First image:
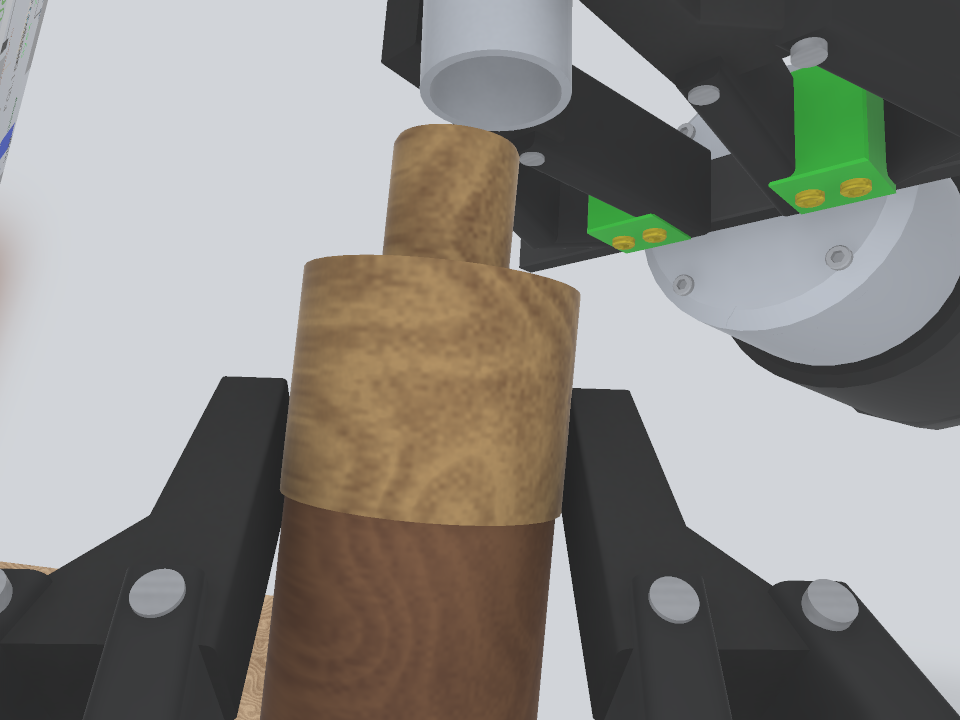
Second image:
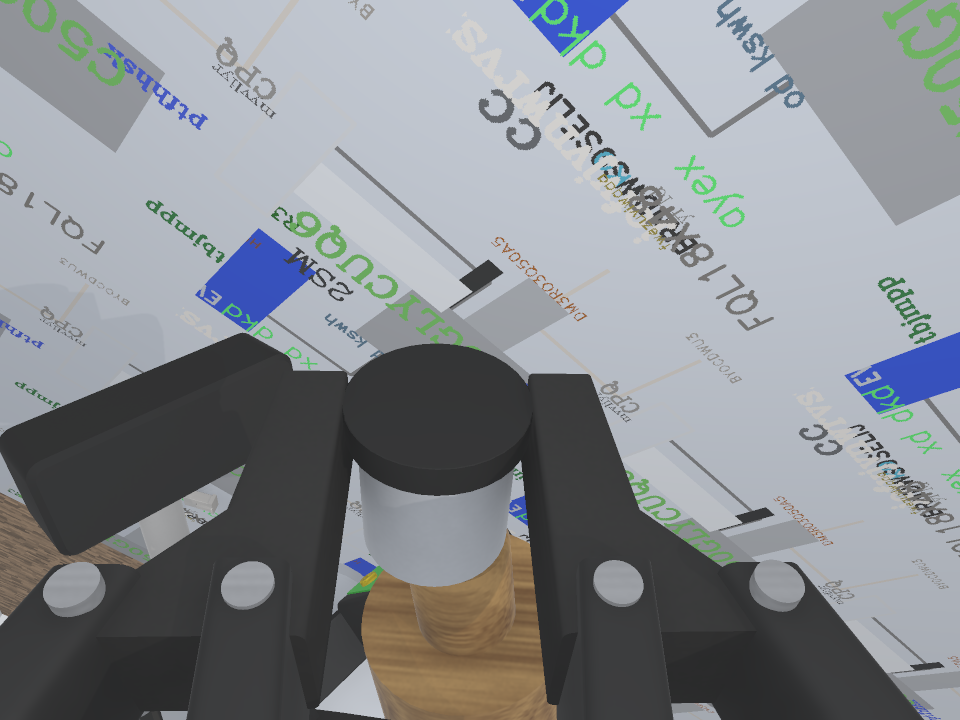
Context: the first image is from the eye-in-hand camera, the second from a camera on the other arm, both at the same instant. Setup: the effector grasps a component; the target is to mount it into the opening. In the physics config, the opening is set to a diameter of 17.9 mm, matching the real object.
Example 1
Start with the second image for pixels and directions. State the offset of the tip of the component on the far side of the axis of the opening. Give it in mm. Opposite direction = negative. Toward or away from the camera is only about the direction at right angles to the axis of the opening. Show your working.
The second image: tip at (456,539), opening at (435,525)
The first image: tip at (457,147), opening at (495,94)
Let g be the gap along the axis, d the offset away from the second image's camera, and s the offset to the right in the second image
s ≈ 3.2 mm
In the second image it looks 2.2 mm out along the axis: 0.63 g - 0.78 d + 0.02 s = 2.2
In the first image it looks -4.9 mm across the axis (right is positive): -0.72 d - 0.7 s = -4.9
Solving: g = 8.0 mm, d = 3.7 mm
Answer: 3.7
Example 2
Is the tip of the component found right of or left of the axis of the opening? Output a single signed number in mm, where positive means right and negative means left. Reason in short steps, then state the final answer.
Tip at (456,539), opening at (435,525)
Gap along the axis ≈ 7.9 mm
Pushed straight in, it lands at (457,506)
Its miss has a component of 21.7 px right
Scale that way ≈ 6.83 px/mm
Offset = 21.7 / 6.83 = 3.2 mm
Answer: 3.2
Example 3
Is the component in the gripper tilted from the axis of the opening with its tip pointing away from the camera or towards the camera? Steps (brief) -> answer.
Tip at (456,539)
50 mm back along its center line: (480,706)
If it were straight, that would be at (447,700)
The difference has a component of 6.6 px towards the camera
At about 5.03 px/mm, that's 6.6 / 5.03 = 1.3 mm
Its back end leans asin(1.3 / 50) = 1° that way, so its tip points away from the camera
Answer: away
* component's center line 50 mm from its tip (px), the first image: (419,525)
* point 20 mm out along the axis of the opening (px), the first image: (492,235)
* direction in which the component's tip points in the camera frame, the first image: [0.10, -0.99, 0.05]
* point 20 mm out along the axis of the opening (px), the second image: (433,605)
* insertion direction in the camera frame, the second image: [0.05, -0.79, -0.61]
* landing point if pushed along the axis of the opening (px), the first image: (459,92)
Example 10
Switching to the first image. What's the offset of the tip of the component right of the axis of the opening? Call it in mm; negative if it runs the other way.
-4.9
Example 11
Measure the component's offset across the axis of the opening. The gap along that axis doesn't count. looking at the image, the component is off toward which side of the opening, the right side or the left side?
the left side
